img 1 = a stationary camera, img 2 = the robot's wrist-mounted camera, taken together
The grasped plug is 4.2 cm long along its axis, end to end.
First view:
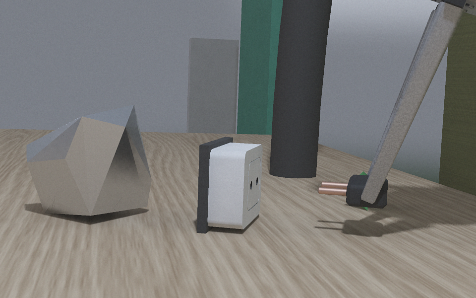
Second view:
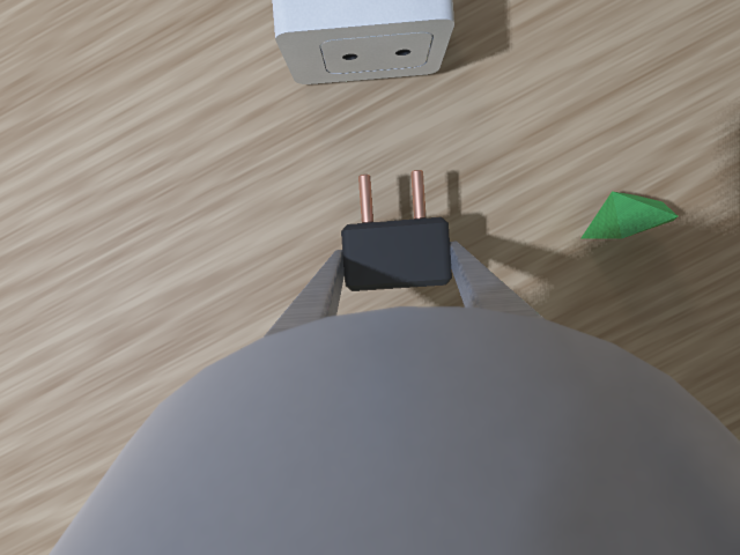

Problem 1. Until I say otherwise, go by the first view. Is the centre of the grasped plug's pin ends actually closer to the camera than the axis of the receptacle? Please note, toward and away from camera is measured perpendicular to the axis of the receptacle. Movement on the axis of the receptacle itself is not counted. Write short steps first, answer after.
The first view: tip at (320, 187), receptacle at (254, 183)
The second view: tip at (390, 172), receptacle at (376, 54)
Let g be the gap along the axis, d the offset away from the first view's camera, and s the offset downward in the first view
s ≈ -0.4 mm
In the first view it looks 41.8 mm out along the axis: 0.98 g + 0.19 d = 41.8
In the second view it looks 2.0 mm across the axis (right is positive): 0.98 d - 0.19 s = 2.0
Solving: g = 42.3 mm, d = 2.0 mm
Answer: No
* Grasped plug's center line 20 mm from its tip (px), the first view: (352, 189)
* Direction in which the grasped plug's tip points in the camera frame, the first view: [-0.97, -0.06, 0.22]
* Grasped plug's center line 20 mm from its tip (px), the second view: (394, 228)
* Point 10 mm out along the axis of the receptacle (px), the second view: (378, 83)
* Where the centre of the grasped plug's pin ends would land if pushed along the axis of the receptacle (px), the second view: (382, 54)
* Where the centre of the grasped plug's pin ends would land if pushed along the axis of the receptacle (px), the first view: (254, 182)
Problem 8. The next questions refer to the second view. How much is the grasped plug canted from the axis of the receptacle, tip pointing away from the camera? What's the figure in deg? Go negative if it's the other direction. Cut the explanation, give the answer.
0
